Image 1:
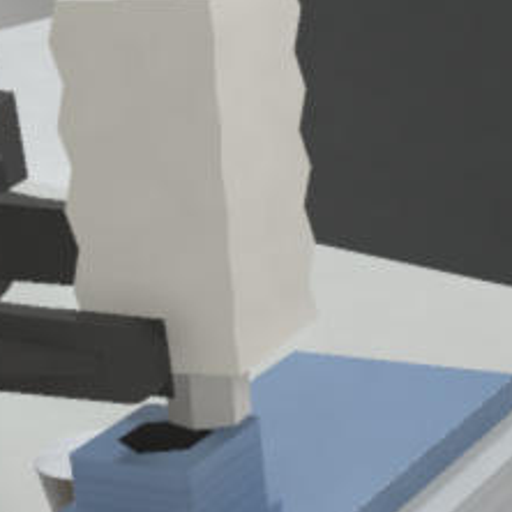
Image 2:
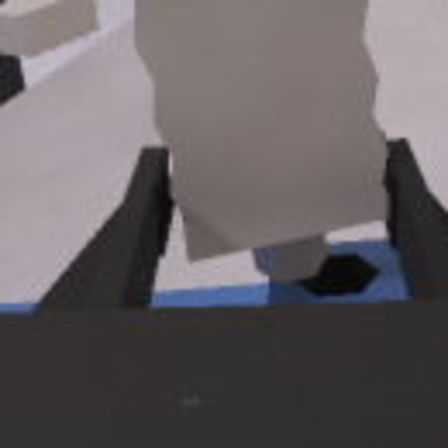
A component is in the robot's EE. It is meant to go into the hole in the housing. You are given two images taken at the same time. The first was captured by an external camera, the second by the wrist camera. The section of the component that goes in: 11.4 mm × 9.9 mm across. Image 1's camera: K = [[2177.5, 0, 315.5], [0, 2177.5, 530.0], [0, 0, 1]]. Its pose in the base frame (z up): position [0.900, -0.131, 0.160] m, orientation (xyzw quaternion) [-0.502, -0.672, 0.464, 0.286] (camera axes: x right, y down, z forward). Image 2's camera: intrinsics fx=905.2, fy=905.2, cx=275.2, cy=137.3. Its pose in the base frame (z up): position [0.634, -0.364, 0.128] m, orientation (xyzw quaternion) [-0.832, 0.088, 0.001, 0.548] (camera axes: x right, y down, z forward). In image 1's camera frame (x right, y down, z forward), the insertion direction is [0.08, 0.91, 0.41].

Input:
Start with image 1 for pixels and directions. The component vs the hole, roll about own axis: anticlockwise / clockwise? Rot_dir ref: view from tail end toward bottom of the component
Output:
anticlockwise
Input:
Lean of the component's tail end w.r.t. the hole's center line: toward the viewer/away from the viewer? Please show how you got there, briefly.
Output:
If it were straight, the component would be seen about 69° from end-on
It's seen about 73° from end-on
Its tail end leans 73 - 69 = 4° away from the viewer, so its bottom points toward the viewer
=> away
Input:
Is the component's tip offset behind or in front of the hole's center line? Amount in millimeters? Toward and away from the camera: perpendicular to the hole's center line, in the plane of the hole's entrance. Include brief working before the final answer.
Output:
Image 1: bottom at [210, 417], hole at [165, 436]
Image 2: bottom at [292, 263], hole at [336, 274]
Let g be the gap along the axis, d the offset away from image 1's camera, and s the offset to the right in image 1
s ≈ 6.3 mm
In image 1 it looks 1.8 mm out along the axis: 0.93 g + 0.36 d = 1.8
In image 2 it looks -6.6 mm across the axis (right is positive): -0.83 d - 0.56 s = -6.6
Solving: g = 0.5 mm, d = 3.7 mm
=> behind, 3.7 mm
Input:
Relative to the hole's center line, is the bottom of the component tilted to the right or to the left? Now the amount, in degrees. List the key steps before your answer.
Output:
Bottom at [210, 417]
50 mm back along its center line: [179, 45]
If it were straight, that would be at [170, 50]
The difference has a component of 10.1 px to the right
At about 7.84 px/mm, that's 10.1 / 7.84 = 1.3 mm
Its tail end leans asin(1.3 / 50) = 1° that way, so its bottom points to the left
=> left, 1°
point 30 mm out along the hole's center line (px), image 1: [140, 220]
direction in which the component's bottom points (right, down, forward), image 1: [0.06, 0.94, 0.34]
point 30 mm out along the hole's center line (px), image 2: [321, 87]
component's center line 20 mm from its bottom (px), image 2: [270, 146]
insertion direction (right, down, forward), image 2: [0.10, 0.91, 0.40]
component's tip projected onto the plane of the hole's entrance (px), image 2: [292, 266]
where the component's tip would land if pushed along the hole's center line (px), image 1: [210, 421]
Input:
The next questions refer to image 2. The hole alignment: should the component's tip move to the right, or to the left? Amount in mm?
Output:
right, 6.5 mm
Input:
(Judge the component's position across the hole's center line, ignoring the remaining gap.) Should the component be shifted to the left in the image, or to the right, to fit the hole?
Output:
It should be shifted to the right.
